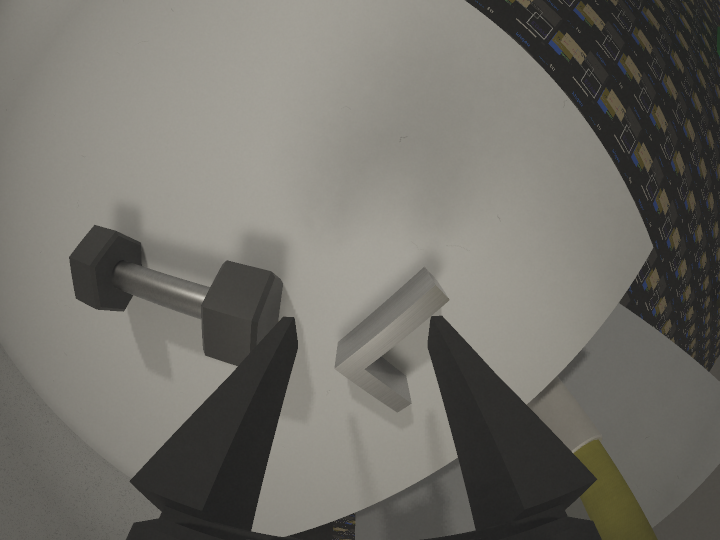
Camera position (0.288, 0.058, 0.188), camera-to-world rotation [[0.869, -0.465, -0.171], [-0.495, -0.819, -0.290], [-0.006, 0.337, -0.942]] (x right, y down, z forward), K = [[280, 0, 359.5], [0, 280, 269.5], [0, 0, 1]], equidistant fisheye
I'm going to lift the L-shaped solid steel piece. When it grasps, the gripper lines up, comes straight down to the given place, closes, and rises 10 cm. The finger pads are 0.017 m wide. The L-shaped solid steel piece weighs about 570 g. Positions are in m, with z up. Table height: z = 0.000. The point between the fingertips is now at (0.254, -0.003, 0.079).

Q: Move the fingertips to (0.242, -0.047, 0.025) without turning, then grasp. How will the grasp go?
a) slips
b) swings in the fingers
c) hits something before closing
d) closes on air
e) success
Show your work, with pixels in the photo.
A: Open fingertips: (333, 344) and (421, 343)
Their height above the table: 0.025 m
Way in: clear.
The fingers overlap it by 0.009 m from their tips.
Width at the pads: 0.038 m
Once gripped, the pads press on it head-on.
Weight: about 570 g
Center of mass: (384, 346), 0.012 m horizontally from the middle of where it's gripped
The pads can hold that.
Answer: e

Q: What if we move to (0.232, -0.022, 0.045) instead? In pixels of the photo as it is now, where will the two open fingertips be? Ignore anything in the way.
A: (296, 340) and (396, 340)
